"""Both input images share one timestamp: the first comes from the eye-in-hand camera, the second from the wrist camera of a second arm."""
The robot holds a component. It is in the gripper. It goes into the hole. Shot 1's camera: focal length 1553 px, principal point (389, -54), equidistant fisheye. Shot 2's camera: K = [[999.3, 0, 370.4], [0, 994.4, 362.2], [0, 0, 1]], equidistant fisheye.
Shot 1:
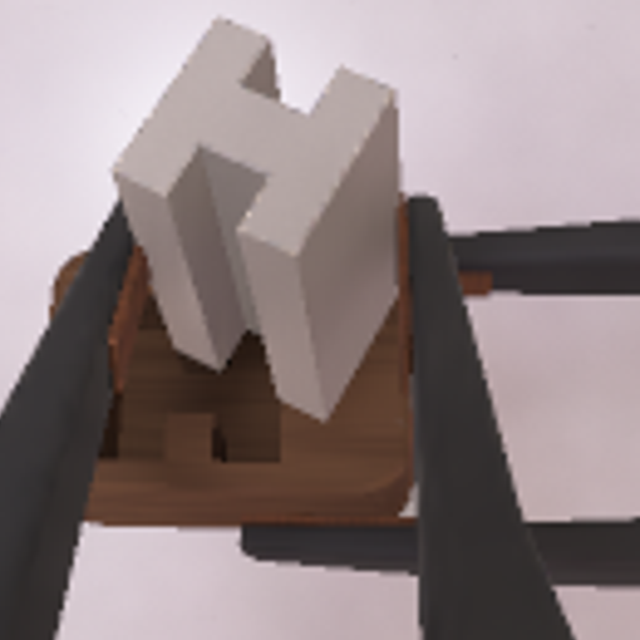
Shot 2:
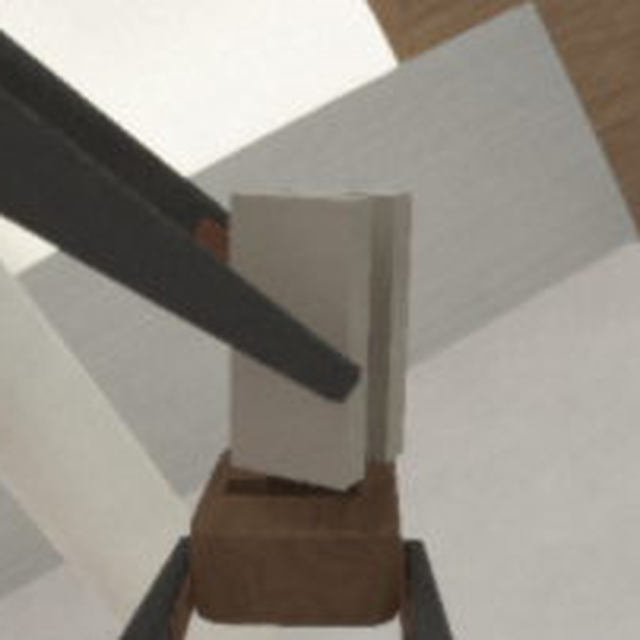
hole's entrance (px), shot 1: (192, 375)
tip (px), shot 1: (291, 317)
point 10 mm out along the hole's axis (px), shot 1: (180, 345)
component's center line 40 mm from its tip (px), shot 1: (258, 152)
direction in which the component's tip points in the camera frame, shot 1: [0.03, 0.62, 0.78]
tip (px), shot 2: (318, 460)
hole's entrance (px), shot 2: (294, 474)
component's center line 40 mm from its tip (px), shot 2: (322, 220)
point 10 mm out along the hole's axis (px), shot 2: (293, 421)
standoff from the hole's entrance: 7.0 mm
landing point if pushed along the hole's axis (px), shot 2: (319, 500)
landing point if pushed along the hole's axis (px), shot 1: (296, 339)
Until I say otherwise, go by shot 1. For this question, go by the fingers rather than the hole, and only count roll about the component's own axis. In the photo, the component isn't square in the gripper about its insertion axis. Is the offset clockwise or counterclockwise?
Clockwise
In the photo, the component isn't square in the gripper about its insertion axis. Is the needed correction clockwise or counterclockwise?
Counterclockwise
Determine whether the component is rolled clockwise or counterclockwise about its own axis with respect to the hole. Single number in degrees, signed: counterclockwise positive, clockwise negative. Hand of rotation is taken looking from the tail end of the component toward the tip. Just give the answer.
-27
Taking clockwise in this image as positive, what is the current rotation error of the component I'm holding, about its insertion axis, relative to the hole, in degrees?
+27°
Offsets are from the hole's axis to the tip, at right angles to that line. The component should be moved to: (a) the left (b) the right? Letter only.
a
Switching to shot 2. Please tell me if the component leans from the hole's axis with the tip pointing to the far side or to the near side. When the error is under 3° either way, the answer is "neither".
neither
